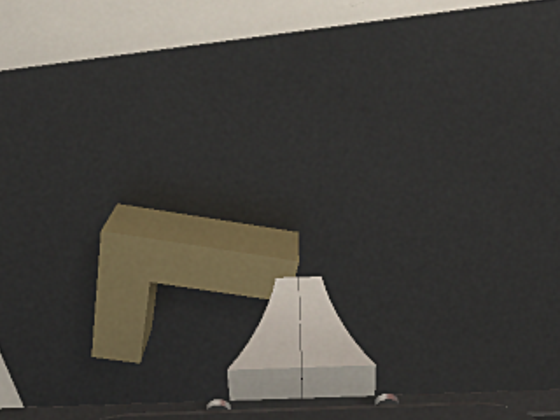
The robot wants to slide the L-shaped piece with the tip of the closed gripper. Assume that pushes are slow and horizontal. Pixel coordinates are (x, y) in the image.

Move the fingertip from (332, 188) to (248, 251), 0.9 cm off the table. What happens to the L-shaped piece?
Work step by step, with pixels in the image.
In the image, it goes mostly left.
The center of mass is at (174, 271). Projected to the push's height, it's at (175, 266).
The push's line passes below the center of mass.
Pushing left, below the center of mass, turns it clockwise.
Answer: It slides, and turns clockwise by about 15° (seen from above).
